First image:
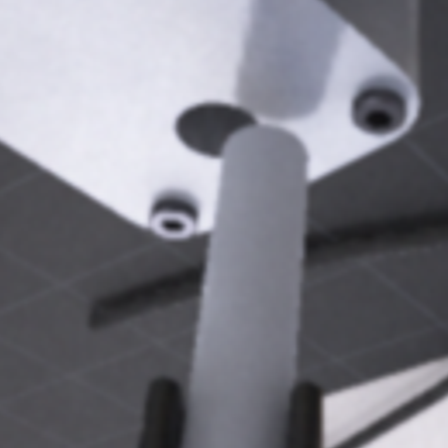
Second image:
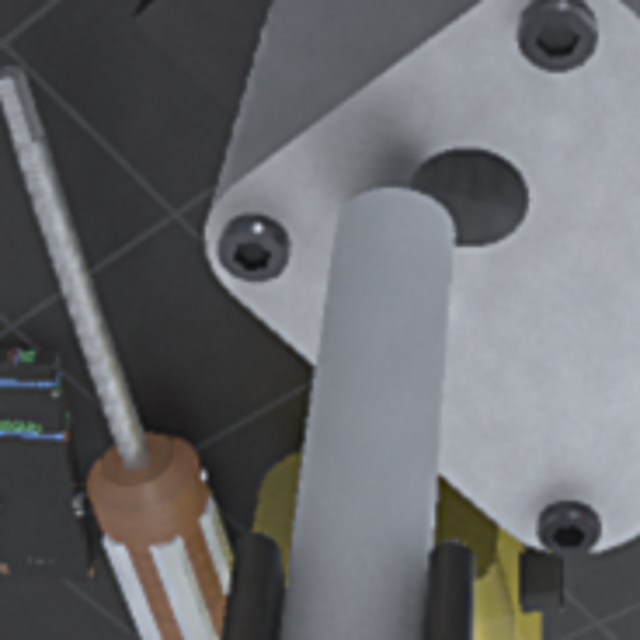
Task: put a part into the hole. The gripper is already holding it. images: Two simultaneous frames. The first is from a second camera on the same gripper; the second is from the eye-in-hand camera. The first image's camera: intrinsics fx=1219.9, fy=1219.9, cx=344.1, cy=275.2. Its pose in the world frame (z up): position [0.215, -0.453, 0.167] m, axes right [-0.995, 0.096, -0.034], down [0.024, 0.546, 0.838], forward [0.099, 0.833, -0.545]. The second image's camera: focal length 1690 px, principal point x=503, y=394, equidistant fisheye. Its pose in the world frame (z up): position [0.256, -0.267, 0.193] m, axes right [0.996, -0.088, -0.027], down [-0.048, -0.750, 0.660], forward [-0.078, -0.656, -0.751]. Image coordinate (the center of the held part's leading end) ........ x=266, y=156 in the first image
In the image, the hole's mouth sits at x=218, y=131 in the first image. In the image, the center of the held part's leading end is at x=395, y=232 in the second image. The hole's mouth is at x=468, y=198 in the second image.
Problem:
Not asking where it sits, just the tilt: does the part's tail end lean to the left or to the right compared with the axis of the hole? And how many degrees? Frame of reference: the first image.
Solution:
Left, 0.9°

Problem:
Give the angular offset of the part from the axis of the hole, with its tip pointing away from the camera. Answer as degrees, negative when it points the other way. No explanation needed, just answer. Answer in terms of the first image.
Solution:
7.8

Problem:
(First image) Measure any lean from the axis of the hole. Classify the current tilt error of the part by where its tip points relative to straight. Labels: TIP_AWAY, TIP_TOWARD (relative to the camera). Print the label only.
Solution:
TIP_AWAY

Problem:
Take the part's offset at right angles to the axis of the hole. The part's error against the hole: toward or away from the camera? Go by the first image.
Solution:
Toward

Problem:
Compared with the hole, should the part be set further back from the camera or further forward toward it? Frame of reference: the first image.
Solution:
Further back
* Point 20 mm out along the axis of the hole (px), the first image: x=201, y=276
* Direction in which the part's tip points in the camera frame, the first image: [0.03, -0.76, 0.65]
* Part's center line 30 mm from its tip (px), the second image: x=364, y=527
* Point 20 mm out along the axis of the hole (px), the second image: x=456, y=351
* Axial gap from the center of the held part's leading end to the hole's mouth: 4.1 mm
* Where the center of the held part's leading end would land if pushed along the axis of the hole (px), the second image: x=399, y=203
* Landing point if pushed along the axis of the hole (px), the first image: x=268, y=128
